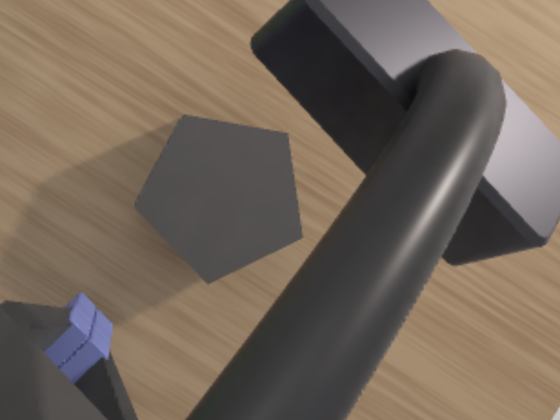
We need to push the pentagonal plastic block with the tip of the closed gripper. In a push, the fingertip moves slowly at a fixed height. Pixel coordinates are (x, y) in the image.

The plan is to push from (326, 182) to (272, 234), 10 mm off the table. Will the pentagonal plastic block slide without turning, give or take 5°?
No
